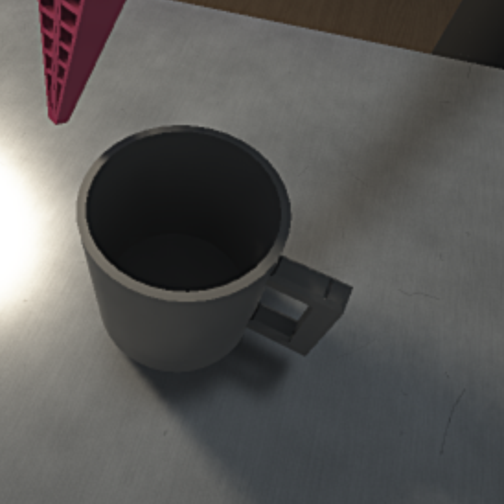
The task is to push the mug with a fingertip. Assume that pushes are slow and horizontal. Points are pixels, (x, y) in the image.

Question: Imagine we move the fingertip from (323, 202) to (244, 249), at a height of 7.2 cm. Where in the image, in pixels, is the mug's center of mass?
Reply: (189, 270)

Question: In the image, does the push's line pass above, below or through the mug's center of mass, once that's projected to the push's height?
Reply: Below it

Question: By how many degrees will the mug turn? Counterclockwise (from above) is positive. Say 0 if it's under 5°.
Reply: -17
